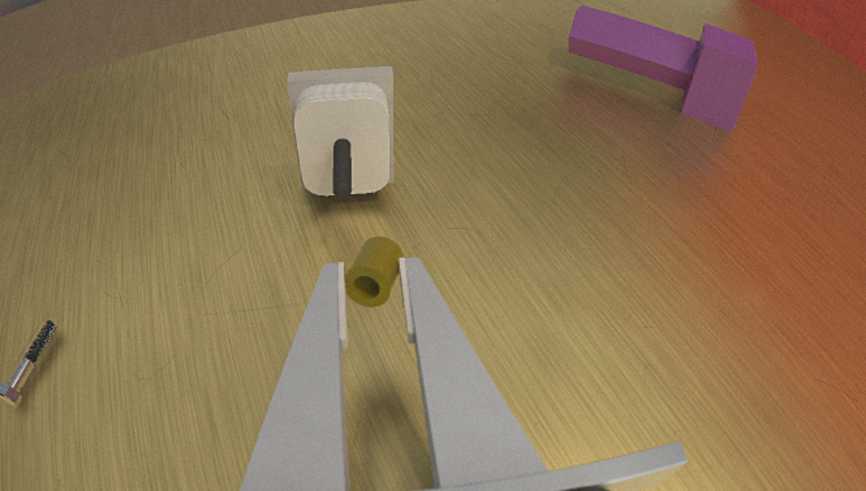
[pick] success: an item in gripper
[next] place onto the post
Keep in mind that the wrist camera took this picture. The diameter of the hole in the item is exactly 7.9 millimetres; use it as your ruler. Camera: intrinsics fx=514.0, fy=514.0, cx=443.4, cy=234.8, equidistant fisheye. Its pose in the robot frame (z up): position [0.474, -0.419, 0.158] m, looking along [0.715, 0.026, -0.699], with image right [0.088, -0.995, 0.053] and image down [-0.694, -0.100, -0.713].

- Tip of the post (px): (342, 193)
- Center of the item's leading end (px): (382, 255)
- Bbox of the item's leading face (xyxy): [360, 235, 403, 274]
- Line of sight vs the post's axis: 40 deg
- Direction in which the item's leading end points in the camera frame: [0.15, -0.48, 0.86]
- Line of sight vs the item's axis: 35 deg
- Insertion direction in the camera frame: [-0.15, -0.70, 0.70]
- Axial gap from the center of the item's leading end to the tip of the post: 40 mm
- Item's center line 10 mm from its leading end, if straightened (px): (384, 279)
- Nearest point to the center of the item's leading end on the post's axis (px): (343, 273)
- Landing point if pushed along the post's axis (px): (375, 176)

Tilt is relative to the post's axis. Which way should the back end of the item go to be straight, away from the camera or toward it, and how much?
Away from the camera, 15 degrees.

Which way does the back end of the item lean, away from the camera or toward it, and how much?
Toward the camera, 15 degrees.

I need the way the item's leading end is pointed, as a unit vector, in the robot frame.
[0.96, -0.08, -0.25]

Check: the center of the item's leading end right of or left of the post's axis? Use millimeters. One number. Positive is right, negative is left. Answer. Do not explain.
13

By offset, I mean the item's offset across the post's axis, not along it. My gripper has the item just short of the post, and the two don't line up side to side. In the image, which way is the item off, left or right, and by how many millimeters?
Right, 13 mm

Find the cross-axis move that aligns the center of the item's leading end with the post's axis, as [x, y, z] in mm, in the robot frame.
[-3.0, 12.4, -7.1]

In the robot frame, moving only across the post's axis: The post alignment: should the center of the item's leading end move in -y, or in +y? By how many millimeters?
+y, 12 mm

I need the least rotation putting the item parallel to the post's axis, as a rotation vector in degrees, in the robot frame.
[4, -14, 18]

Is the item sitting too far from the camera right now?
No
